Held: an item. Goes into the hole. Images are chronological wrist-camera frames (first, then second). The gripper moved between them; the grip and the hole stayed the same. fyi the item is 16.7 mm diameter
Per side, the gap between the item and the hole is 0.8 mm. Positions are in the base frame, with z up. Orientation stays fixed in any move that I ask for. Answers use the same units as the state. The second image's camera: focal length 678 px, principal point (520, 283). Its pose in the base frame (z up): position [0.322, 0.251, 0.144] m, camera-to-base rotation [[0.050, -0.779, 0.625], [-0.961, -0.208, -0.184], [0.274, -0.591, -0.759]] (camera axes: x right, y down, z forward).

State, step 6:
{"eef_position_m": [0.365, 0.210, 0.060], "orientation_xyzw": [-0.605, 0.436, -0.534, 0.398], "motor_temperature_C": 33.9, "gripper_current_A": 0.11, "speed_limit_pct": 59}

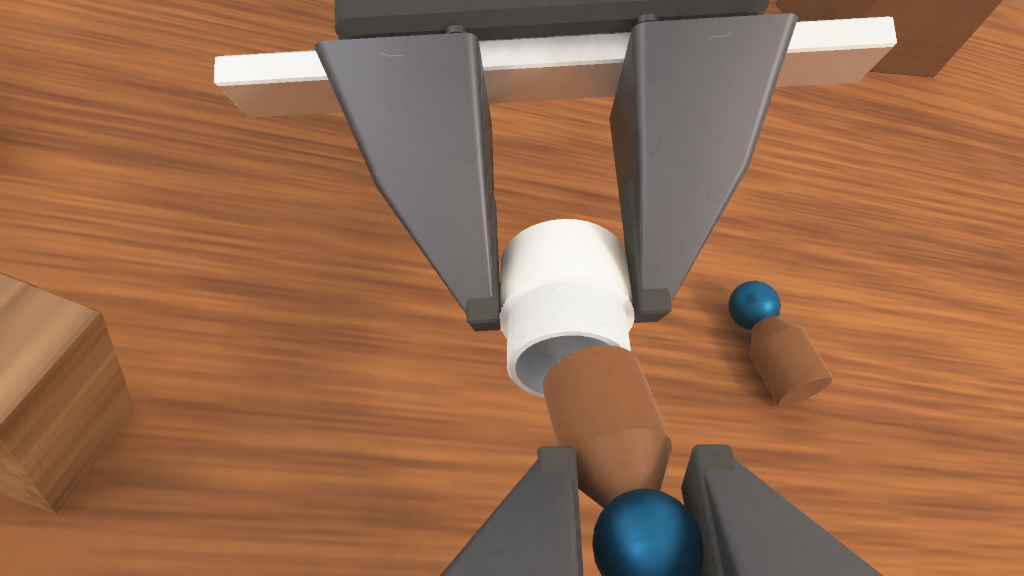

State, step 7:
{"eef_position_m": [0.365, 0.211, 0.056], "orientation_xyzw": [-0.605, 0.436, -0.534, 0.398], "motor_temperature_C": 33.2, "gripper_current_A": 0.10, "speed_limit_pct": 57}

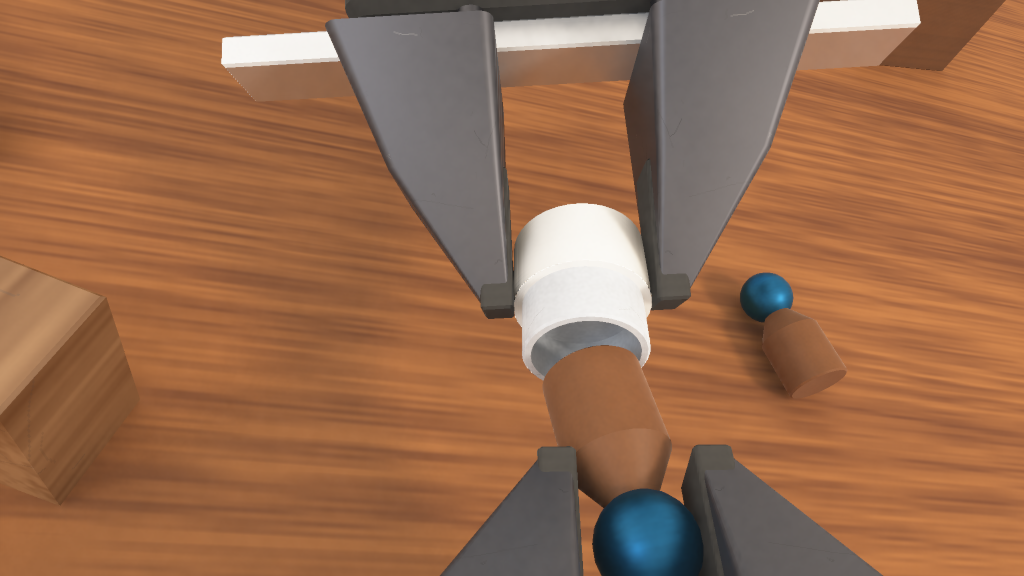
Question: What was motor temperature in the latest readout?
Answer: 33.2 C
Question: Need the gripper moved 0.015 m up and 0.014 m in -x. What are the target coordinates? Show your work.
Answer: Now at [0.365, 0.211, 0.056]
Move by [-0.014, 0.000, 0.015]
x: 0.365 - 0.014 = 0.351
y: 0.211 + 0.000 = 0.211
z: 0.056 + 0.015 = 0.071
So: [0.351, 0.211, 0.071]
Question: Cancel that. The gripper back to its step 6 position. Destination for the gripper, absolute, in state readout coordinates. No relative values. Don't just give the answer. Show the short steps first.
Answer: Now at [0.365, 0.211, 0.056]
Move by [0.000, -0.001, 0.004]
x: 0.365 + 0.000 = 0.365
y: 0.211 - 0.001 = 0.210
z: 0.056 + 0.004 = 0.060
So: [0.365, 0.210, 0.060]
